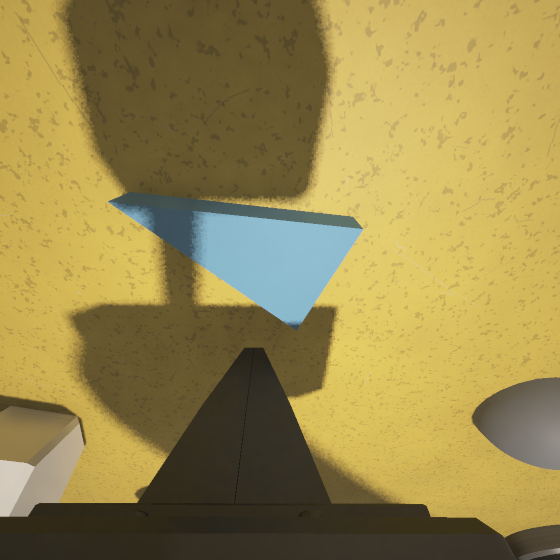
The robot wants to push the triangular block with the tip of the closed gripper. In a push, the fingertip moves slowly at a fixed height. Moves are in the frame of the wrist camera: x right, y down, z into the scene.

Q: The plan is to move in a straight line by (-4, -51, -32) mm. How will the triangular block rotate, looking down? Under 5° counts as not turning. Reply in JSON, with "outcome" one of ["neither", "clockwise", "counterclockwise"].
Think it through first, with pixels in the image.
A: The push goes from (254, 353) to (230, 220).
In the image, it goes mostly up.
The center of mass is at (263, 253).
The push's line passes left of the center of mass.
Pushing up, left of the center of mass, turns it clockwise.
Answer: {"outcome": "clockwise"}
